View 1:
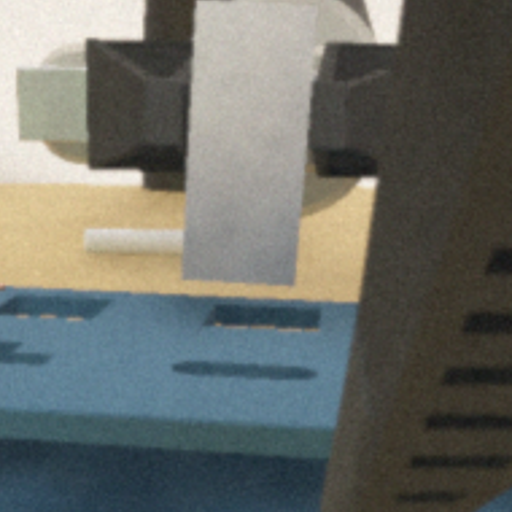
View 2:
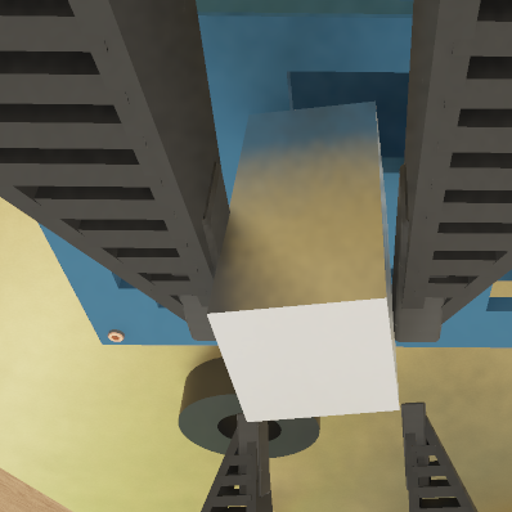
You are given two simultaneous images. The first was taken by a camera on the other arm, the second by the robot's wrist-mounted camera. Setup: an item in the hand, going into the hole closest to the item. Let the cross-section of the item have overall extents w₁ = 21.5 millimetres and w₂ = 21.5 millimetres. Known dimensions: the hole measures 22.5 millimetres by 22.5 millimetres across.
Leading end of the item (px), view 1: [236, 282]
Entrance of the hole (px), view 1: [264, 316]
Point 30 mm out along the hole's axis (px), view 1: [272, 159]
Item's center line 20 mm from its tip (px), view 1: [244, 176]
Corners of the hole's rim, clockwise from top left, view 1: [215, 304], [321, 309], [318, 331], [202, 325]
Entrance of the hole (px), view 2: [353, 126]
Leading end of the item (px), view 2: [321, 162]
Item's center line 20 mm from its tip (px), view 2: [317, 231]
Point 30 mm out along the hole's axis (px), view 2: [351, 249]
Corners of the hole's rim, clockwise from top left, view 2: [286, 71], [420, 72], [411, 173], [295, 172]
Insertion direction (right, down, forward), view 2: [0.00, -0.80, 0.60]
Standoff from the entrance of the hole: 7.0 mm
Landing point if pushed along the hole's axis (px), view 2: [322, 137]
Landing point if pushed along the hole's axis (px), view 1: [235, 318]
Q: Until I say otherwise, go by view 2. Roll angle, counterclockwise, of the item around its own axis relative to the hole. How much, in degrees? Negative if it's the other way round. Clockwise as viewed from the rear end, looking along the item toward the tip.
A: 7
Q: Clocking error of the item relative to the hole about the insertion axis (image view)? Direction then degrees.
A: CCW 7 deg
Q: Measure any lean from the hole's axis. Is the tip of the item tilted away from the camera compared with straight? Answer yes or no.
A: yes
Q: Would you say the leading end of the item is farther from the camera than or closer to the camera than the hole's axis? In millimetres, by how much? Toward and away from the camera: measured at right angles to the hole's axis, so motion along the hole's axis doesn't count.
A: 2.9 mm farther
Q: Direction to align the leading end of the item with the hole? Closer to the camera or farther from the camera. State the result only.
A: Closer
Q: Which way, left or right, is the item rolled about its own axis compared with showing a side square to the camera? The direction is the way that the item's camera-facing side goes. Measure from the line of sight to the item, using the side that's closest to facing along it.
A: Left
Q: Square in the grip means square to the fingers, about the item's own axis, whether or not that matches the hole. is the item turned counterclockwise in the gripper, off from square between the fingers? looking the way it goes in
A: yes
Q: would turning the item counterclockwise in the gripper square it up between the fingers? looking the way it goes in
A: no
